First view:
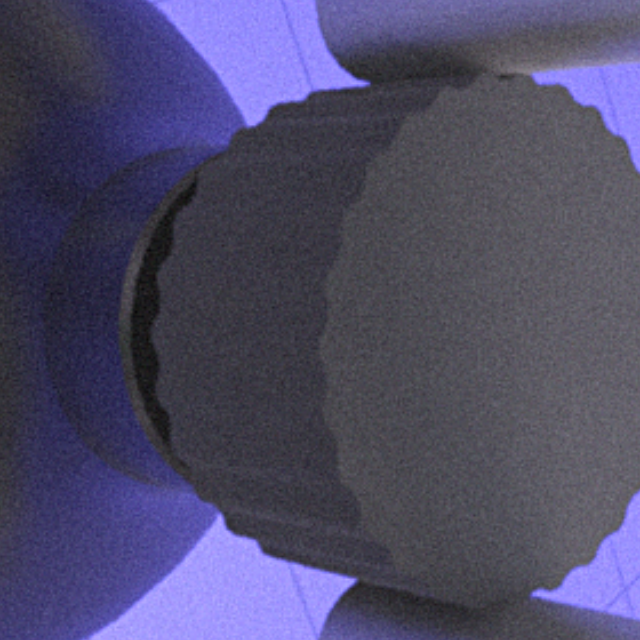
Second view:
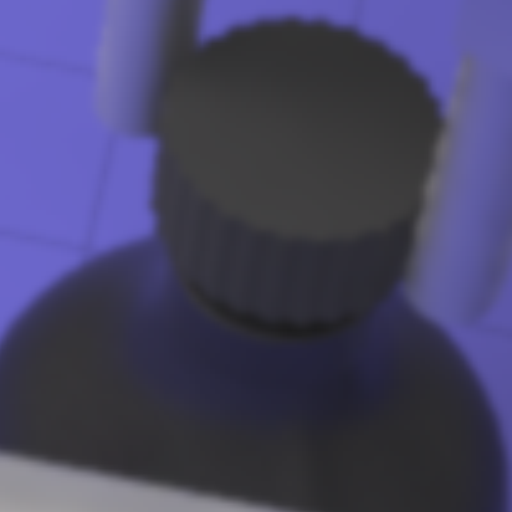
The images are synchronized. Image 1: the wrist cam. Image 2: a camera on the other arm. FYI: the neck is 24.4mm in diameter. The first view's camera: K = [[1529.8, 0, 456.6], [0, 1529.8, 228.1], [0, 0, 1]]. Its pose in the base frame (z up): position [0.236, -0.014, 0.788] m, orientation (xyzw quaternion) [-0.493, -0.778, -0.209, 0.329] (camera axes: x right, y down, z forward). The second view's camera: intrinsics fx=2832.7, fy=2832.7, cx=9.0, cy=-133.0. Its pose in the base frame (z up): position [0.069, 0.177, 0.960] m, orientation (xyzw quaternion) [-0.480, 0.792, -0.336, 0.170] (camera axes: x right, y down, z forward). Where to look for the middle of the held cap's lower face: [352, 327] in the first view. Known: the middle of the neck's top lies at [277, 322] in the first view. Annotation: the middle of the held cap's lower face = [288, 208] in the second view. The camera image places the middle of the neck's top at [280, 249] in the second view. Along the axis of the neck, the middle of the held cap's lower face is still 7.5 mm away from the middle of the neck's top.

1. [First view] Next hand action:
It's lined up and straight, so push it straight on.

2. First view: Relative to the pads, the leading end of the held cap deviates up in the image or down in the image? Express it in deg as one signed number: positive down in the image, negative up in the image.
0
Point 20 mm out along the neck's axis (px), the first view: [496, 337]
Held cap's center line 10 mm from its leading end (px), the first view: [465, 334]
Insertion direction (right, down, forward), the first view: [-0.72, 0.00, 0.70]
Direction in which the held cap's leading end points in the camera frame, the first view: [-0.72, 0.00, 0.70]
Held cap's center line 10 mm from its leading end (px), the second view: [300, 151]
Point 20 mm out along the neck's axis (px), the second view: [303, 136]
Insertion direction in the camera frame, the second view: [-0.05, 0.70, 0.72]
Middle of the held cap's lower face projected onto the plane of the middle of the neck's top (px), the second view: [280, 249]
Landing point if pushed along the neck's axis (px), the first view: [277, 322]
